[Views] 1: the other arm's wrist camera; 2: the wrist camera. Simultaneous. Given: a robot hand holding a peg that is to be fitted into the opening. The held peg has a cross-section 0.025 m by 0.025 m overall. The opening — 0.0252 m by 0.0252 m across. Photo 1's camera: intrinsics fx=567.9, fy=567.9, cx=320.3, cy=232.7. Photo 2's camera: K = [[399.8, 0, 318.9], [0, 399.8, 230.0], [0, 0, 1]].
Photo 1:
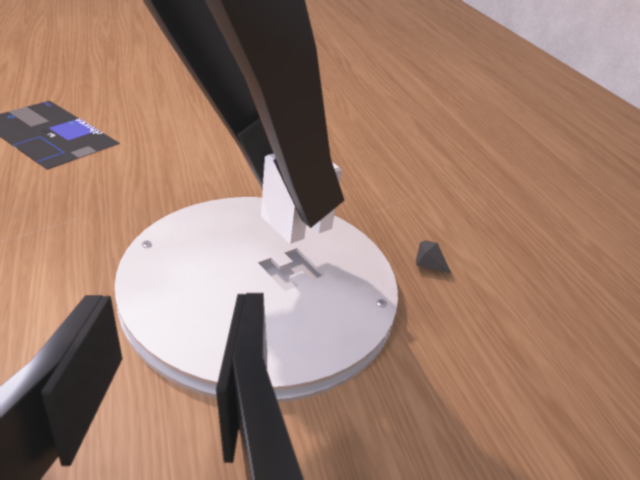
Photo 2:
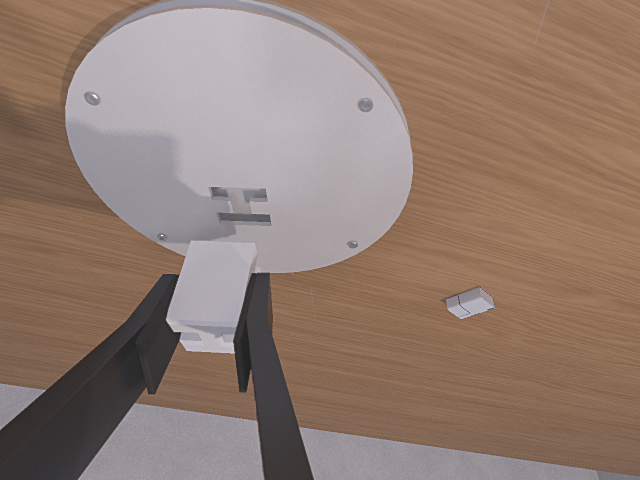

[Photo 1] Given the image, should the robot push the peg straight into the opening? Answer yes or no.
Yes. It's lined up and straight, so slide it straight in.

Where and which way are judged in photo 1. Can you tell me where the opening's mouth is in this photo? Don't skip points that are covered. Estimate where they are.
[291, 268]

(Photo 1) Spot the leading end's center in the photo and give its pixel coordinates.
[296, 224]

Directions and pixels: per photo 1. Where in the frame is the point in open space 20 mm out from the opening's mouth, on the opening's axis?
[294, 237]

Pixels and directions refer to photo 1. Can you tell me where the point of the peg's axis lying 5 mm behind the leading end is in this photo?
[297, 216]

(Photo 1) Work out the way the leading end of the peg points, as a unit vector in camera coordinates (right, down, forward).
[-0.12, 0.79, 0.59]

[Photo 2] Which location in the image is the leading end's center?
[229, 258]

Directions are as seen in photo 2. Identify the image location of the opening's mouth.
[241, 207]

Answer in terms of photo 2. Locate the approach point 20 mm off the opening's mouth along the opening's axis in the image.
[233, 242]

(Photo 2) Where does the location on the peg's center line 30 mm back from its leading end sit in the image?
[213, 325]

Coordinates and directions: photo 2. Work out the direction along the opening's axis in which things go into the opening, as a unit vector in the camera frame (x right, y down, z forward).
[0.05, -0.77, 0.63]

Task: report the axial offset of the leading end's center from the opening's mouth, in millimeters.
28 mm

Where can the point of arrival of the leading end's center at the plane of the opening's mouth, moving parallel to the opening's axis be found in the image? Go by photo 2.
[241, 207]

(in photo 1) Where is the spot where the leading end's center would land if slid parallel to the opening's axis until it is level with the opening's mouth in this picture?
[291, 268]
